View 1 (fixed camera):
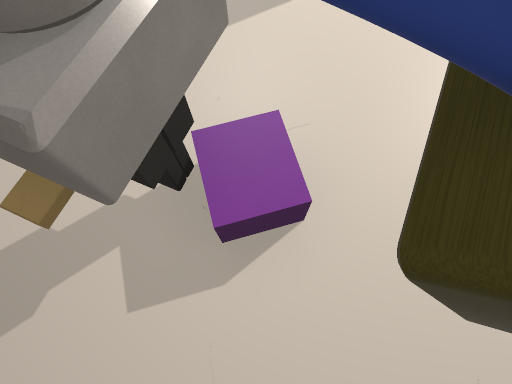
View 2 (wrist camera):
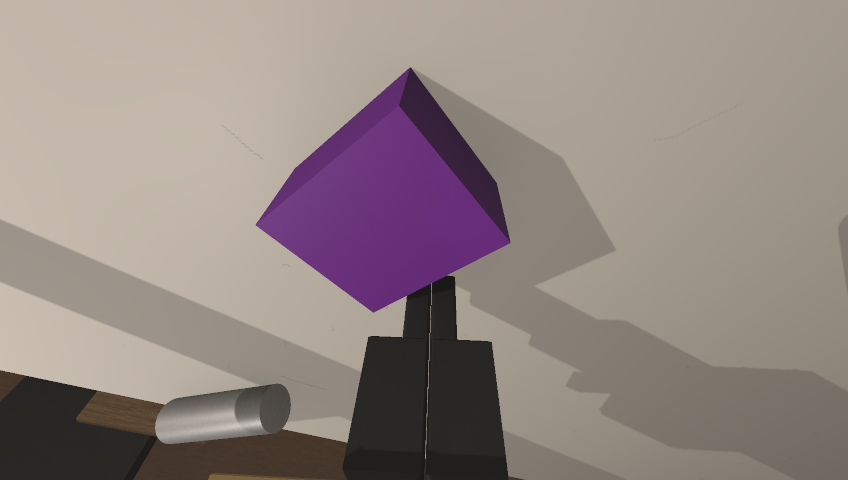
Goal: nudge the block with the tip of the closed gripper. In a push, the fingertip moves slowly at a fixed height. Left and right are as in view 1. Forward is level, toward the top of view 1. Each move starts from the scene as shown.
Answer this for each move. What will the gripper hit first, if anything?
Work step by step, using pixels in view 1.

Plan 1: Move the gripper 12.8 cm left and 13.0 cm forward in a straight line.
Path of the gripper's tip: (171, 172) to (18, 16)
Height above the table: 1.9 cm to 1.9 cm
Nothing is in the way.
Answer: Nothing

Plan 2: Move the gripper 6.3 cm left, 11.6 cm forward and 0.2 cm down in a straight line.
Path of the gripper's tip: (171, 172) to (102, 30)
Height above the table: 1.9 cm to 1.6 cm
Nothing is in the way.
Answer: Nothing
